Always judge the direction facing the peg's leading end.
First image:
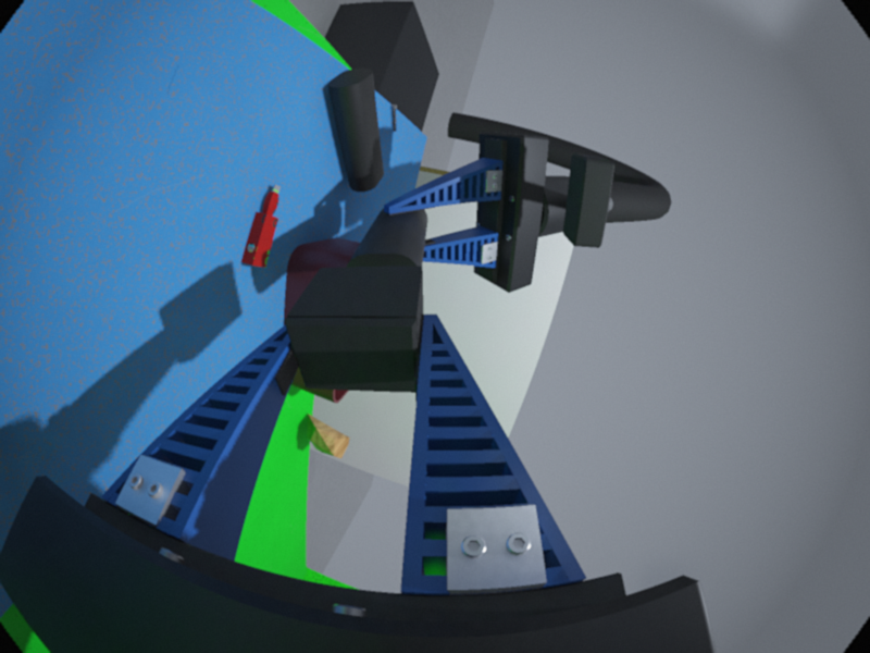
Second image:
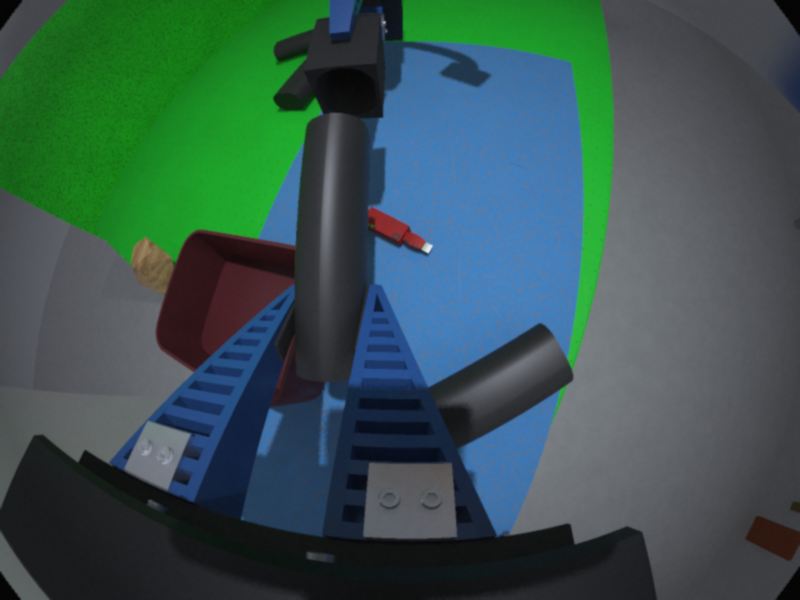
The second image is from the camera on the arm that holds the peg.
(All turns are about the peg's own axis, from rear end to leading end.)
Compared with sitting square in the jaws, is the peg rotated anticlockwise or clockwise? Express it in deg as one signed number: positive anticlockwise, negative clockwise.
0
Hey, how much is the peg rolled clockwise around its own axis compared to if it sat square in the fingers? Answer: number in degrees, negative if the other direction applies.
0
